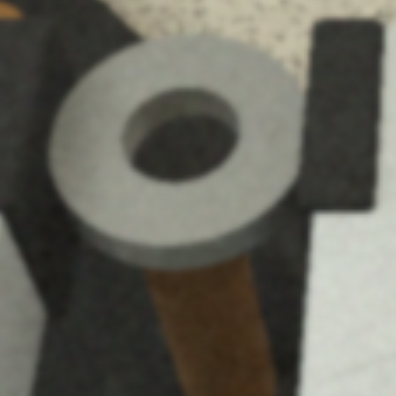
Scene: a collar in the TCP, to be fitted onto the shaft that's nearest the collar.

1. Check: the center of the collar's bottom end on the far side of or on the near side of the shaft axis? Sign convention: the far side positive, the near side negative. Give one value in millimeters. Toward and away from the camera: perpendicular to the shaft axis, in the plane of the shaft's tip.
0
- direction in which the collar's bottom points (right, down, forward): [0.00, 0.62, 0.79]
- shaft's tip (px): (193, 255)
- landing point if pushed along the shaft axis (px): (211, 247)
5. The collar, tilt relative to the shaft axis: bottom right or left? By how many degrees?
0°
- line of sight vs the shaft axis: 33°
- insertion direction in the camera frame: [0.00, 0.62, 0.79]
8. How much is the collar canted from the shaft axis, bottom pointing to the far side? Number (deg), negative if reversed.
0
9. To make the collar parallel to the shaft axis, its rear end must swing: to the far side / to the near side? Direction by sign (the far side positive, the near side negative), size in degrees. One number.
0
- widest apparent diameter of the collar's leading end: 257 px
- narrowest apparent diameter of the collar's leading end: 204 px
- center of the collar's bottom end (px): (188, 161)
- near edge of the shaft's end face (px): (205, 297)
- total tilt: 0°
